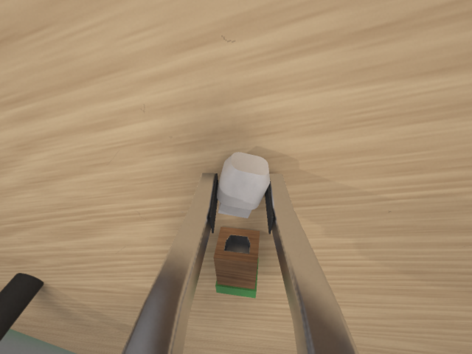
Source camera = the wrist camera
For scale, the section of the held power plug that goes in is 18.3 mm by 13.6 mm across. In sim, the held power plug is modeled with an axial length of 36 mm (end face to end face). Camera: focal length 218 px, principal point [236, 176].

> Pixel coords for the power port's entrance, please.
[237, 243]
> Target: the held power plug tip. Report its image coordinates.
[233, 207]
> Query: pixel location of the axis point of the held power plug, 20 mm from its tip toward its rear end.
[241, 185]
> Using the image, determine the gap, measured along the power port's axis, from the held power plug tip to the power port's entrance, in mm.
47
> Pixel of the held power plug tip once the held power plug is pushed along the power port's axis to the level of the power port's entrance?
[234, 248]
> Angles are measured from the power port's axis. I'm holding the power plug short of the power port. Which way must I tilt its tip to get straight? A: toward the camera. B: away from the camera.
A
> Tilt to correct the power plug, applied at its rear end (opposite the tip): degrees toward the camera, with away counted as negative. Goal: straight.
-2°
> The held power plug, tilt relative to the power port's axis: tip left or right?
left
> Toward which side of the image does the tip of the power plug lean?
Left
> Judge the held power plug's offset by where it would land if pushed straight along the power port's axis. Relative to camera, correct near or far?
Far
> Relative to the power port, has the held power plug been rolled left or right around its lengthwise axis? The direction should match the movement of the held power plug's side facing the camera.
right
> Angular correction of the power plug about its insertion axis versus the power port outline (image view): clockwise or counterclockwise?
clockwise
